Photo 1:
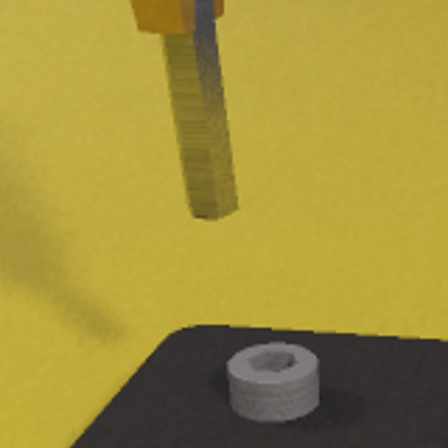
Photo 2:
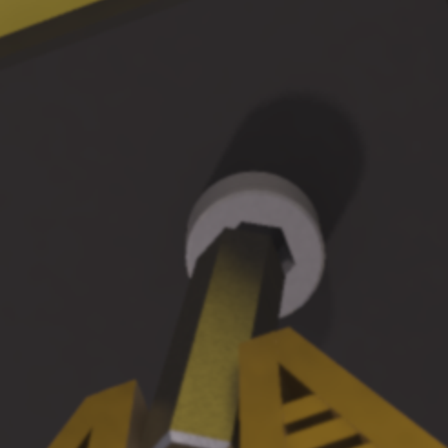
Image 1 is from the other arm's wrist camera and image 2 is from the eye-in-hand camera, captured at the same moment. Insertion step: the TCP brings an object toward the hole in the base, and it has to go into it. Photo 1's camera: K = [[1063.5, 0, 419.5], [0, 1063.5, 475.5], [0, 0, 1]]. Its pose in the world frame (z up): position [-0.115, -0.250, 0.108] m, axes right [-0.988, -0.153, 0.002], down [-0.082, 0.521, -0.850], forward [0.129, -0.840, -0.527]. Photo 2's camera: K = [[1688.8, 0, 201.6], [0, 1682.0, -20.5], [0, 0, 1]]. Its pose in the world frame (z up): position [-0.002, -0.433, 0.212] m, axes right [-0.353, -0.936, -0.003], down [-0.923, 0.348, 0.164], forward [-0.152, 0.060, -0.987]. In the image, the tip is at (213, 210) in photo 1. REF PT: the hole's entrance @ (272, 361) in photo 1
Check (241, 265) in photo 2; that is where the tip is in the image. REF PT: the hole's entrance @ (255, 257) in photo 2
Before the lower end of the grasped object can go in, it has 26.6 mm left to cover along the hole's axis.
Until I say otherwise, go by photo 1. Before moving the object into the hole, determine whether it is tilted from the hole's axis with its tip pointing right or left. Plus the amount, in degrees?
Right, 2°

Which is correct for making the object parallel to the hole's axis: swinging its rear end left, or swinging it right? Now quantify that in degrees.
Right, 2°

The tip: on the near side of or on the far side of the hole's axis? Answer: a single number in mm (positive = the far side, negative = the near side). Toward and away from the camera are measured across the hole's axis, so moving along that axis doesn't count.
4

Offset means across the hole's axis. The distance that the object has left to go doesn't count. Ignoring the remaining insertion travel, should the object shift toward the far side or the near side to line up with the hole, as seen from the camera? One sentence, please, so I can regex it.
It should shift toward the near side.

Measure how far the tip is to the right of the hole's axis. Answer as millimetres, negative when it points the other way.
-8

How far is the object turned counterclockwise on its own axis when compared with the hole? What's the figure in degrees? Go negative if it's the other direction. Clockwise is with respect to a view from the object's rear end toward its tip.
0

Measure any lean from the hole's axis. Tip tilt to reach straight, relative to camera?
6° toward the camera.

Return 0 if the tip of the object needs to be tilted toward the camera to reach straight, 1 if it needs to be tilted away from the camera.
0

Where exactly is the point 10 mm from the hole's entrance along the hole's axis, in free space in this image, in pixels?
(268, 308)

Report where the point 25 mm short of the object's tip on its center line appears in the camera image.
(191, 56)

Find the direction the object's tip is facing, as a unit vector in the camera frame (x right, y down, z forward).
[0.02, 0.79, 0.62]

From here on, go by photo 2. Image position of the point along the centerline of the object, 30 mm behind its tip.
(210, 400)

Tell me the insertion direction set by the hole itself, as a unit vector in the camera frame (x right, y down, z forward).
[0.00, -0.16, 0.99]

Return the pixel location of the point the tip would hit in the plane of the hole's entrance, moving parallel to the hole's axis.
(236, 188)

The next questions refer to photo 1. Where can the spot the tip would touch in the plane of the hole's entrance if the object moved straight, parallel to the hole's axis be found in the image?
(228, 355)

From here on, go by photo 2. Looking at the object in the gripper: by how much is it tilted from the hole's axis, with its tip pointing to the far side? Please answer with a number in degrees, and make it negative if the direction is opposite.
-2

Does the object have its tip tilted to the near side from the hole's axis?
Yes
